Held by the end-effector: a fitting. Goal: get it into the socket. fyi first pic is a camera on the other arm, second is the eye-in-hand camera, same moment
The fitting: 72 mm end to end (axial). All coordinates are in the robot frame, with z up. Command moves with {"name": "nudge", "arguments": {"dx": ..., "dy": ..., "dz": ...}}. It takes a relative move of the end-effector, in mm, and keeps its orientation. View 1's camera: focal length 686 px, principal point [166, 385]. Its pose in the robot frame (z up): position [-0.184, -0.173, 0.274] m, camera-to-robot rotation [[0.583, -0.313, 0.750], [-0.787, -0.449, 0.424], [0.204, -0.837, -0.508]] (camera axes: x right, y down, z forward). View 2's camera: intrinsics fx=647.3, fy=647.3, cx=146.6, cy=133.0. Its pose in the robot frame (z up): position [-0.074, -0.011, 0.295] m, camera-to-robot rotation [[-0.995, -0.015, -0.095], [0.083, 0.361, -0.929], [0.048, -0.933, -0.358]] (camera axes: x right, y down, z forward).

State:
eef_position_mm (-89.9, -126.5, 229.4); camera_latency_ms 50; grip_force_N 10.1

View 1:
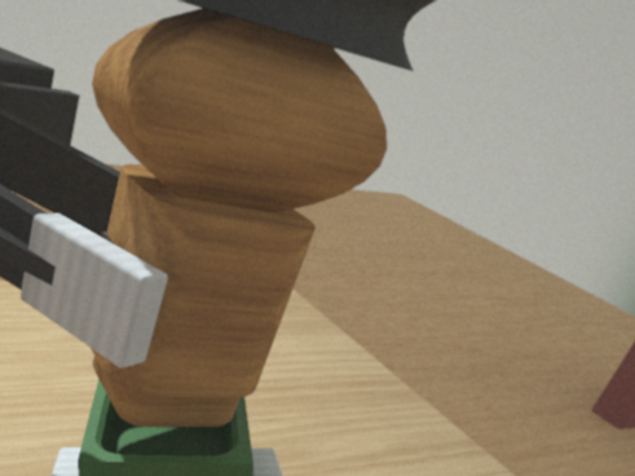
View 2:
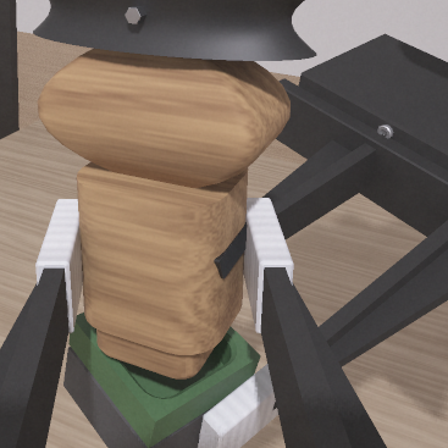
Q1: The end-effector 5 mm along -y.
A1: {"name": "nudge", "arguments": {"dx": 0.0, "dy": -5.0, "dz": 0.0}}
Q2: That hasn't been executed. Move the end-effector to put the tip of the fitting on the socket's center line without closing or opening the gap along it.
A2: {"name": "nudge", "arguments": {"dx": -1.2, "dy": -2.7, "dz": 0.4}}
